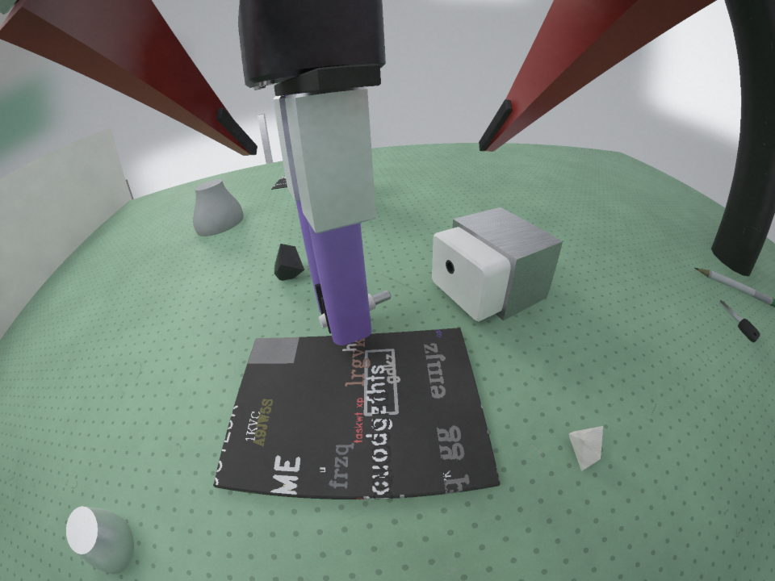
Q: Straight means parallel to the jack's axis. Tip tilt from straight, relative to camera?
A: 2° away from the camera.

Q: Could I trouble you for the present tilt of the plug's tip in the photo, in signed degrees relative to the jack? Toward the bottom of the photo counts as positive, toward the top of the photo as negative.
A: -2°

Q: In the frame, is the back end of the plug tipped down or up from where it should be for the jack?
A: down

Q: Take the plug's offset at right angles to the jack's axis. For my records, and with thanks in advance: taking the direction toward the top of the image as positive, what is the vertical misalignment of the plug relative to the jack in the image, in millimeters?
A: -3.1 mm

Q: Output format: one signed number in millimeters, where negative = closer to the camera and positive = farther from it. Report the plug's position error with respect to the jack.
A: 2.7

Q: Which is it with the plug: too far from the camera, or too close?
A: Too far from the camera, 2.7 mm.

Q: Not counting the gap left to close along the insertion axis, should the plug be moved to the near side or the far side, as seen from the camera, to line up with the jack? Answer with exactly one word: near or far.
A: near
